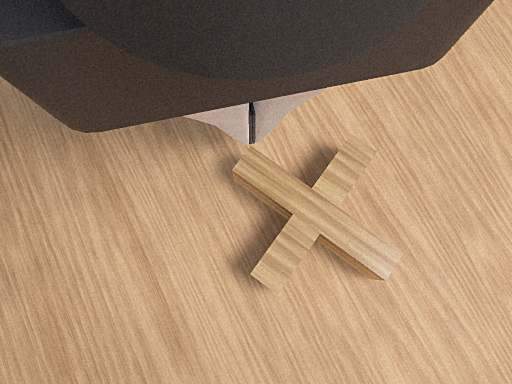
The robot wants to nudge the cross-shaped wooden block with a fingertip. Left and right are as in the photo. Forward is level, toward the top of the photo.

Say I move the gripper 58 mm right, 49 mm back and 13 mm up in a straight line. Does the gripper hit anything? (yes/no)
no
